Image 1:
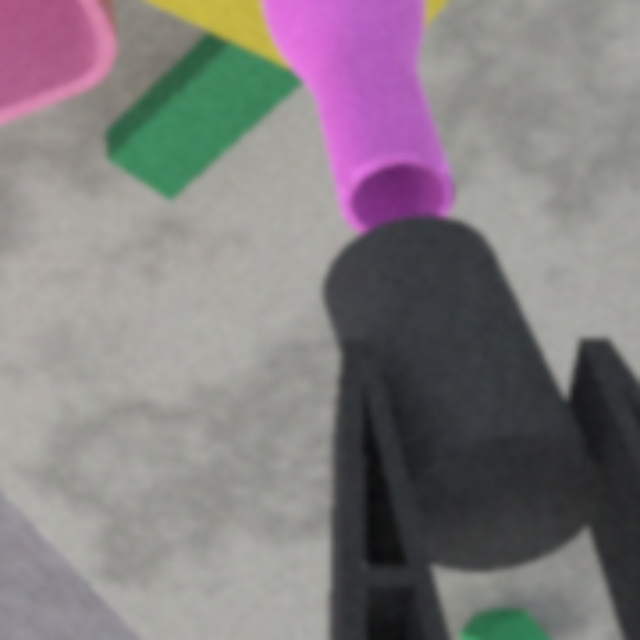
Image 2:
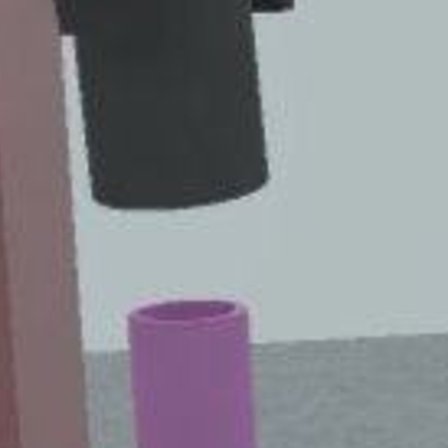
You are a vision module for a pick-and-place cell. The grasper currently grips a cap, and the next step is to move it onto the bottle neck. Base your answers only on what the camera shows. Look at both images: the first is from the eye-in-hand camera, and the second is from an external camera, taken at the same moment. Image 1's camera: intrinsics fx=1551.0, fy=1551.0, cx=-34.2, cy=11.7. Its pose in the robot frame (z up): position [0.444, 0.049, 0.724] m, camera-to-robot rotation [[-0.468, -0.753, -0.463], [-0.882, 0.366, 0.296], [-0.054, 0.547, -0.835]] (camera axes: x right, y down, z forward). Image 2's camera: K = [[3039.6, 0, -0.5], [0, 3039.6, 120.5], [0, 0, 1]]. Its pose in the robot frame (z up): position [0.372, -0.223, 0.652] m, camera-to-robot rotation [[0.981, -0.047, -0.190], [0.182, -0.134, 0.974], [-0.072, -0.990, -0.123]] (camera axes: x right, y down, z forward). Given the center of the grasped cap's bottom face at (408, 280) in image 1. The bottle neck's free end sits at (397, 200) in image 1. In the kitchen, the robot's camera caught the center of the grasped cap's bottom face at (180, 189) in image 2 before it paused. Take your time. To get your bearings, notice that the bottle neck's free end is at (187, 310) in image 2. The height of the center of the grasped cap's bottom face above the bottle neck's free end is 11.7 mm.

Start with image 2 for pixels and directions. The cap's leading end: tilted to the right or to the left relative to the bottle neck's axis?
right
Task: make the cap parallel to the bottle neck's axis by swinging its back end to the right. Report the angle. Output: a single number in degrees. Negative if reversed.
3
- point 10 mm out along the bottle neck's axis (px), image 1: (415, 265)
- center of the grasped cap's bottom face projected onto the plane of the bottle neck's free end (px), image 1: (388, 203)
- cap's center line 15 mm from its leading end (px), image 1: (454, 393)
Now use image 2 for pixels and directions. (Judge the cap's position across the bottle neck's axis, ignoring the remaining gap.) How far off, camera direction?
1.0 mm too far from the camera.
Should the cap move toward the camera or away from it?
toward
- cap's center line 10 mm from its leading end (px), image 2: (169, 88)
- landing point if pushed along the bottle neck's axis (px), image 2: (188, 308)
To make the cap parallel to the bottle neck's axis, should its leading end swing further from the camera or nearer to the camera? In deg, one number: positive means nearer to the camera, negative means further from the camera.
5
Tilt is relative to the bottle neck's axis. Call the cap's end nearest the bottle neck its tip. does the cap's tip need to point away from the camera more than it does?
no
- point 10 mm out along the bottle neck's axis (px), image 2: (180, 208)
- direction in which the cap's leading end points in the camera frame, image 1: [-0.04, -0.54, 0.84]
